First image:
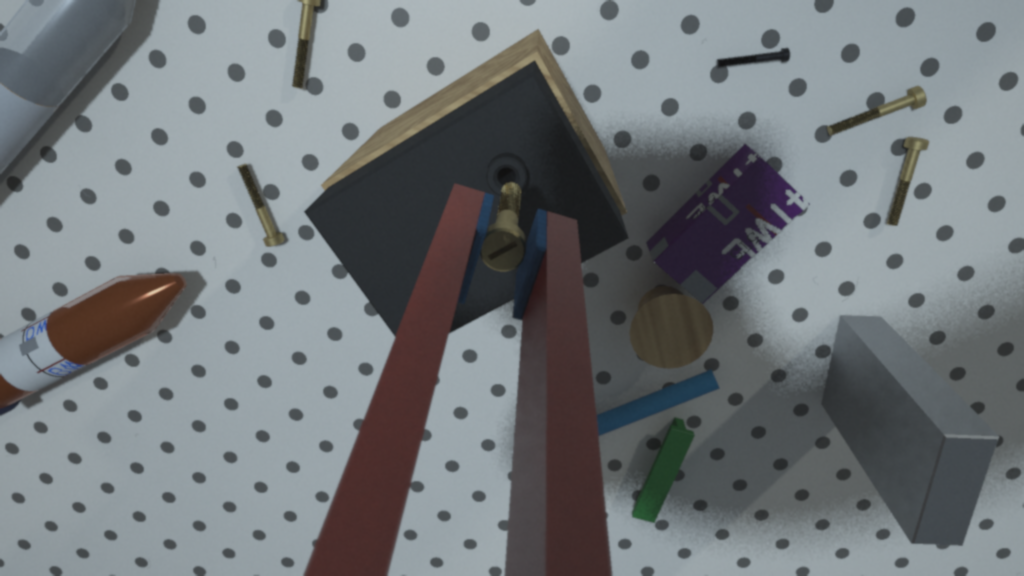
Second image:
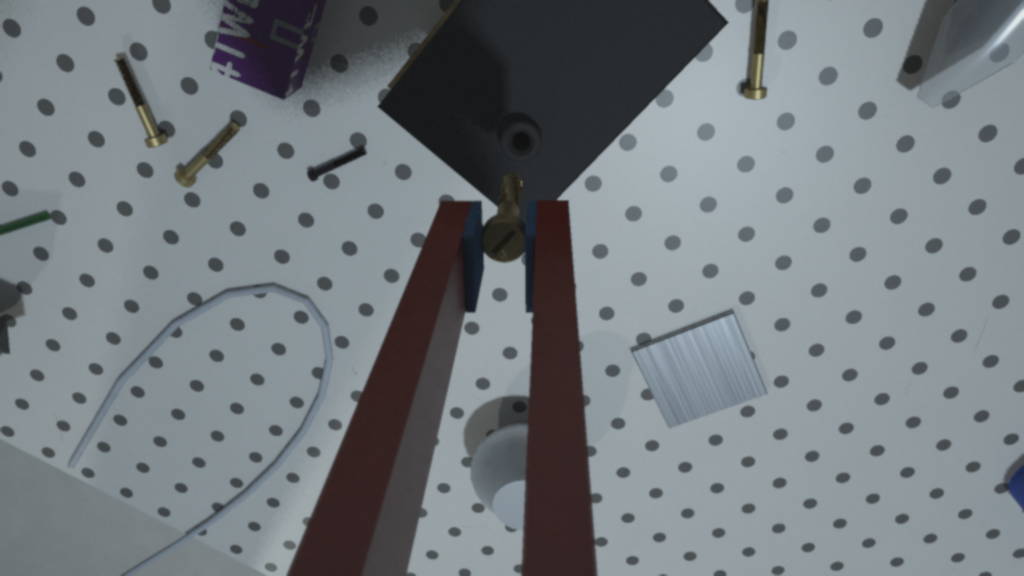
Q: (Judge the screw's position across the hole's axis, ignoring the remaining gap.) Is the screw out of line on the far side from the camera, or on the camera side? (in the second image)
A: On the far side from the camera, 2.7 mm.
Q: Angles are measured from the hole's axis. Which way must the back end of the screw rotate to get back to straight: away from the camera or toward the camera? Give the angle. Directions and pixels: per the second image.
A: Away from the camera, 1.6°
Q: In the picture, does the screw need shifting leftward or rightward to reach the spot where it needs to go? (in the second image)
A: It needs shifting rightward.
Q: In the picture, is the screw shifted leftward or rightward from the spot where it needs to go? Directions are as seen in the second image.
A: It's shifted leftward.
